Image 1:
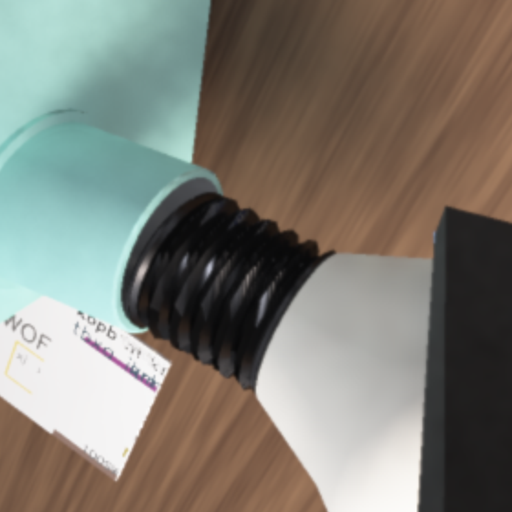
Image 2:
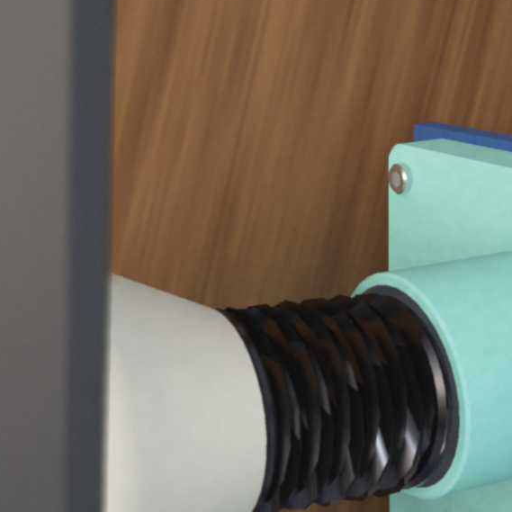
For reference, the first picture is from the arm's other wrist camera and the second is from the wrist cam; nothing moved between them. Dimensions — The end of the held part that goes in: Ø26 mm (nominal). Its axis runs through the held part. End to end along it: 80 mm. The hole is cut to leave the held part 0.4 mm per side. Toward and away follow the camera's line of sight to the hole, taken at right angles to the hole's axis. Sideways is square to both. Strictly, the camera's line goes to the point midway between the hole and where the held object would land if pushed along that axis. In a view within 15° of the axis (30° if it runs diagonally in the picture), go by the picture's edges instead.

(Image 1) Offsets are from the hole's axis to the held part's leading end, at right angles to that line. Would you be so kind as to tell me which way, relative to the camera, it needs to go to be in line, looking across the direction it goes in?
Away from the camera
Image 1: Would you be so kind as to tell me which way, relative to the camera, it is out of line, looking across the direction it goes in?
Toward the camera
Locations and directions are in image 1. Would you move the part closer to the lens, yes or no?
No
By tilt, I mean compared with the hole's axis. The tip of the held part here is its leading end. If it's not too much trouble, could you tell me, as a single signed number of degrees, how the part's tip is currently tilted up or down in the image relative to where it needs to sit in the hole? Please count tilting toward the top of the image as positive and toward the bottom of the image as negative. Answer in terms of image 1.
+6°
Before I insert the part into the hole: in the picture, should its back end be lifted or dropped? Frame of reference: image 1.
Lifted
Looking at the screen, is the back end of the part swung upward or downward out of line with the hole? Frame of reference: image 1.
downward
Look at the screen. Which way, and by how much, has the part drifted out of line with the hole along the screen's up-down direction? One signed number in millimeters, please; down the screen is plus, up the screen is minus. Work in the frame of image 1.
+1 mm
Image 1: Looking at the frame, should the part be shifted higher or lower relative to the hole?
Higher
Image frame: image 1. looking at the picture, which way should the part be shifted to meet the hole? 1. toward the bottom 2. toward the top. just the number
2
